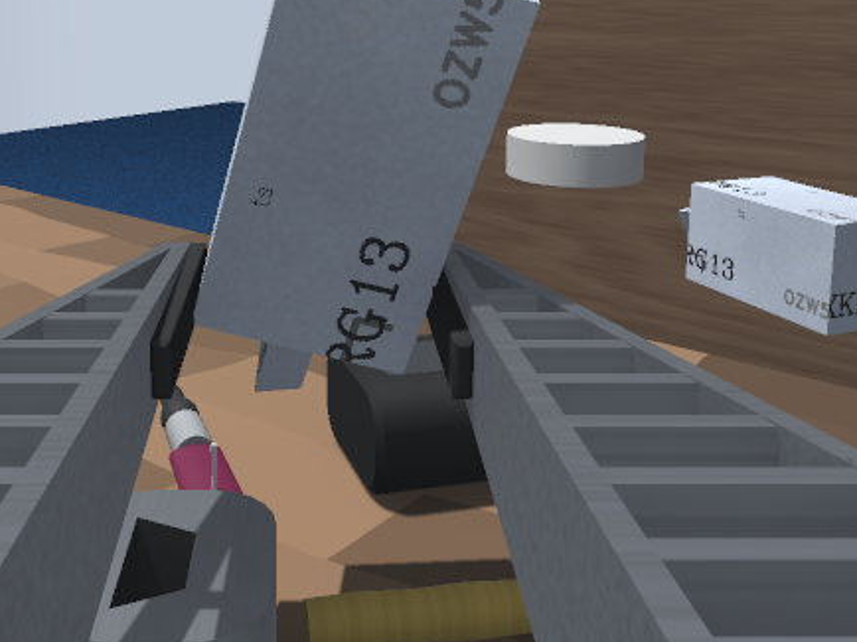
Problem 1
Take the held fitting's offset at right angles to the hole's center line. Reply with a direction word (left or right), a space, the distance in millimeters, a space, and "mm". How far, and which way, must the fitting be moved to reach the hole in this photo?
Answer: left 17 mm
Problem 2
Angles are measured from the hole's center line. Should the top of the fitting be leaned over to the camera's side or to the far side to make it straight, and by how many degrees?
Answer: To the far side, 17 degrees.
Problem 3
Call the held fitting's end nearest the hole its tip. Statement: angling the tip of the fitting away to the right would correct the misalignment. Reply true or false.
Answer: true
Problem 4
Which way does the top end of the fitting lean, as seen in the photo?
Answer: Right
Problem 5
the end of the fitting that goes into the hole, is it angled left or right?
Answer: left
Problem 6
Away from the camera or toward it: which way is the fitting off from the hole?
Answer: away
